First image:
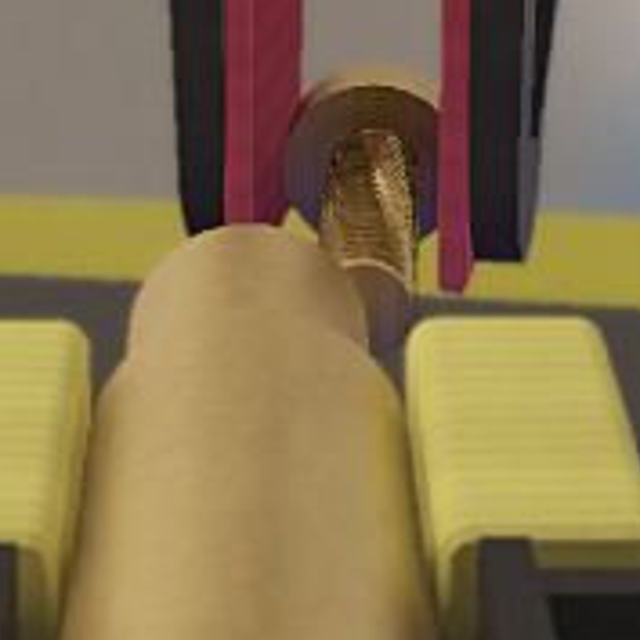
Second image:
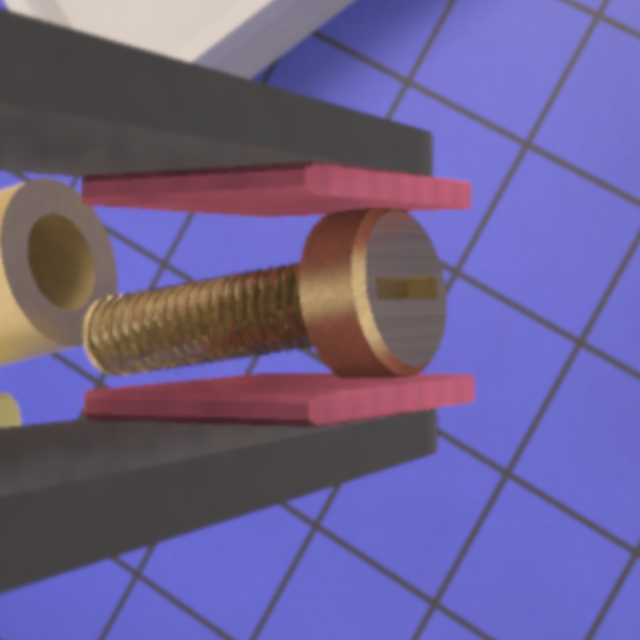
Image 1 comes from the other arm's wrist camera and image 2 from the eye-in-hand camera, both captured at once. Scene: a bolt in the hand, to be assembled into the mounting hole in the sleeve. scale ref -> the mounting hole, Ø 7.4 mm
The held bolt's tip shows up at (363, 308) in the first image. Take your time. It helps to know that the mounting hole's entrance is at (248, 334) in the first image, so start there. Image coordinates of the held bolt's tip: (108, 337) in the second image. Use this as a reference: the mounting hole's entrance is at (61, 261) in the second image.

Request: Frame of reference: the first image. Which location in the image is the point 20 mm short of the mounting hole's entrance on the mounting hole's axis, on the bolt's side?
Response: (248, 210)
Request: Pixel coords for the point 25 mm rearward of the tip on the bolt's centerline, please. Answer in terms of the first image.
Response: (375, 146)
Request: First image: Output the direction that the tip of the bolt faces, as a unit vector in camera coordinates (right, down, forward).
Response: [-0.02, 0.32, -0.95]
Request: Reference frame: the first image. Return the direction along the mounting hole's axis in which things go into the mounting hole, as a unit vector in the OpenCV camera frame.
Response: [0.05, 0.27, -0.96]
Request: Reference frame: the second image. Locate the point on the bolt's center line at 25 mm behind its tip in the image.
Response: (401, 288)
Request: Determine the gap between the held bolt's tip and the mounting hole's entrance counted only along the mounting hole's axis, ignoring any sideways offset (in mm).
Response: 3.2 mm
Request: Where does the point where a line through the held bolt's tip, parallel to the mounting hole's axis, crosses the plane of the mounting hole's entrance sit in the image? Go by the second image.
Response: (74, 345)
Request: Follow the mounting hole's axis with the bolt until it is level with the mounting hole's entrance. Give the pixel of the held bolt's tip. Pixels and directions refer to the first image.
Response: (365, 330)
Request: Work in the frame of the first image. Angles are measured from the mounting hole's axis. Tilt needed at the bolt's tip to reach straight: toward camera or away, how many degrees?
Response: Toward, 3°
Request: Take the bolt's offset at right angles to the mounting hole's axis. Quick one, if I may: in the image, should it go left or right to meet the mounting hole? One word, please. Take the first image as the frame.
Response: left
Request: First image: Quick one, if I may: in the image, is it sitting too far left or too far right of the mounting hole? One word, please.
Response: right
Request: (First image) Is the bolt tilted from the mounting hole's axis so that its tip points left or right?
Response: left
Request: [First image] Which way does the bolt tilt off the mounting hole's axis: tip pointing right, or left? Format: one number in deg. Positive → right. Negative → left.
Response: -4
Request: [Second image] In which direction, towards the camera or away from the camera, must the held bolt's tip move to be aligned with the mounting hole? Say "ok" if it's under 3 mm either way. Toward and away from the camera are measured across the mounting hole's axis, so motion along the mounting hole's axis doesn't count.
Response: ok
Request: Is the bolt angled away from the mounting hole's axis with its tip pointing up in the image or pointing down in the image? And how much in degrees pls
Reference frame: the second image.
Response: up, 4°
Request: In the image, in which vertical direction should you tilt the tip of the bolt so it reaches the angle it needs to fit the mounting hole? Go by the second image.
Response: Down
